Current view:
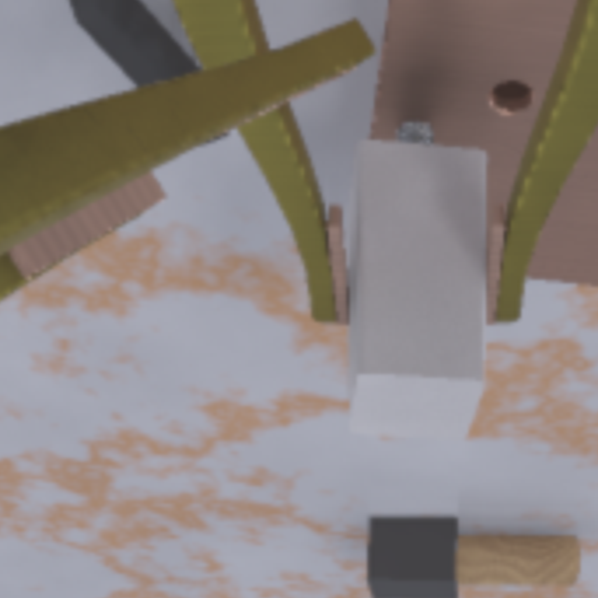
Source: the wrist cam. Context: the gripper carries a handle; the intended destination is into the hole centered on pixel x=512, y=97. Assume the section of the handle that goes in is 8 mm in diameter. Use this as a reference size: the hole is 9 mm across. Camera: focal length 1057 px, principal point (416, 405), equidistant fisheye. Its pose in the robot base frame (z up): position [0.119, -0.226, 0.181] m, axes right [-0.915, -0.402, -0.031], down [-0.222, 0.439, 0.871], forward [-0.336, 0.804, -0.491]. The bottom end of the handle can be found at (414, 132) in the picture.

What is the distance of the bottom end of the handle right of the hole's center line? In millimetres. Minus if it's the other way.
-20.6

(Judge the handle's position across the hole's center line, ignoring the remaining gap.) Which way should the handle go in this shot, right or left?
It should go right.

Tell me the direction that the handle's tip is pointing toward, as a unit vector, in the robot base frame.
[0.03, 0.01, -1.00]

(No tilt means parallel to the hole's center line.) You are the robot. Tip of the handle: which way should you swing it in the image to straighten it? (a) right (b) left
a

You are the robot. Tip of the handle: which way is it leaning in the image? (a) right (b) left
b

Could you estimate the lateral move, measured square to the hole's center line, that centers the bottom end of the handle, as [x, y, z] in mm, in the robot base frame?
[-14.5, -17.4, 0.0]

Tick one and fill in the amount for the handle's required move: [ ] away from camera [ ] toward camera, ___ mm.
Toward camera, 9.5 mm

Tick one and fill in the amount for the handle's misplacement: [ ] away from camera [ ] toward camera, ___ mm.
Away from camera, 9.5 mm
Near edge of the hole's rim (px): (512, 82)
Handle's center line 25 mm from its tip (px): (414, 221)
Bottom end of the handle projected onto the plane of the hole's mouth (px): (415, 128)
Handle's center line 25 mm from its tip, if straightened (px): (410, 221)
